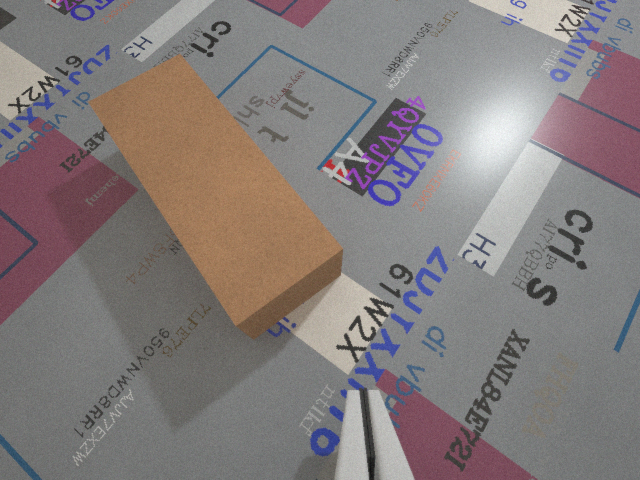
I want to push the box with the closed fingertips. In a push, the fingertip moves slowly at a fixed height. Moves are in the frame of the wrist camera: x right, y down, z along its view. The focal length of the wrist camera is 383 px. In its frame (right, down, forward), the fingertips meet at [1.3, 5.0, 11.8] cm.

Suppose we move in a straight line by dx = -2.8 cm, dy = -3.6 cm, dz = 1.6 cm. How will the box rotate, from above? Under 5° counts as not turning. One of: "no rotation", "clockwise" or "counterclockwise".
no rotation
